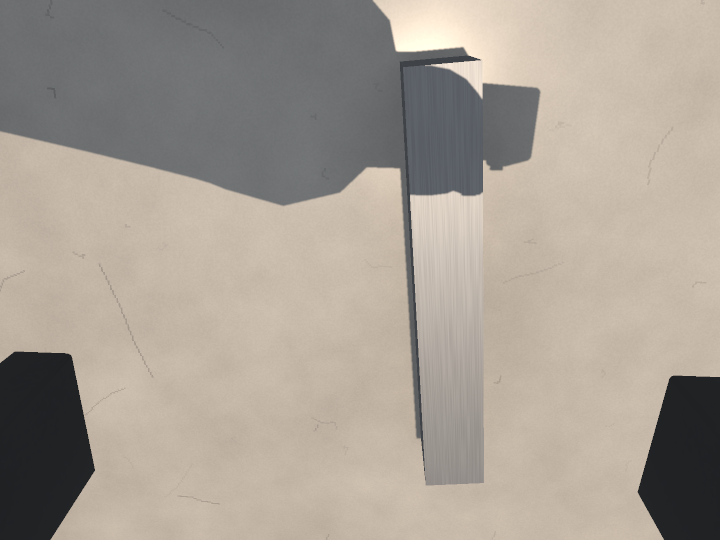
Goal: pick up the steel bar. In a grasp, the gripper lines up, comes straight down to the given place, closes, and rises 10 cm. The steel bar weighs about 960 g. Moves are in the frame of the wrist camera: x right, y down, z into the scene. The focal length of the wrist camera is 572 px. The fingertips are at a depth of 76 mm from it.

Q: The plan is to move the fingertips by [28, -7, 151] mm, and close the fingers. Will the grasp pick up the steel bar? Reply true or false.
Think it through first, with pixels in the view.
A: Open fingertips: [336, 301] and [527, 308]
Their height above the table: 13 mm
Way in: clear.
The fingers overlap it by 17 mm from their tips.
Width at the pads: 25 mm
Once gripped, the pads press on it head-on.
Weight: about 960 g
Center of mass: [445, 289], 8 mm horizontally from the middle of where it's gripped
The pads can hold that.
Answer: true
